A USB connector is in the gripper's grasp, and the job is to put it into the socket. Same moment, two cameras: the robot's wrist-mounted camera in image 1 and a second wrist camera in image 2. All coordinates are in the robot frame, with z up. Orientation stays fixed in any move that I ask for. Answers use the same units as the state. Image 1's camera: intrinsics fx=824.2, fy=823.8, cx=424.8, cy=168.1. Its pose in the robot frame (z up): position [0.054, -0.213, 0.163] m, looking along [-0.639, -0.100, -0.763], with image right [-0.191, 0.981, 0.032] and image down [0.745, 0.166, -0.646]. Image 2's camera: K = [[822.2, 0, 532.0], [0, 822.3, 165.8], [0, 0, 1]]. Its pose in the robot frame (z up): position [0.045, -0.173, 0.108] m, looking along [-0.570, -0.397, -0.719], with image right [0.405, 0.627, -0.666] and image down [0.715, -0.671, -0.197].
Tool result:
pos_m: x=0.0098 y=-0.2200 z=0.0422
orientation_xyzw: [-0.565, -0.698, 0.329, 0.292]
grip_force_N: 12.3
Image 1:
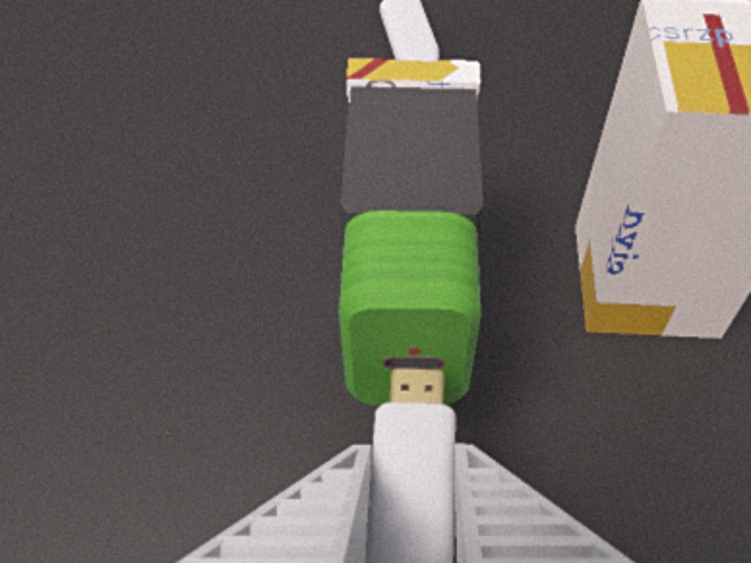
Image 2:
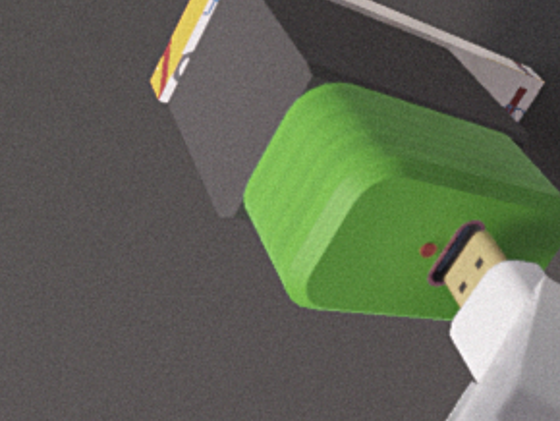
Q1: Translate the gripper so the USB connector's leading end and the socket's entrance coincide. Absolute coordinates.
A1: x=0.0086 y=-0.2210 z=0.0425
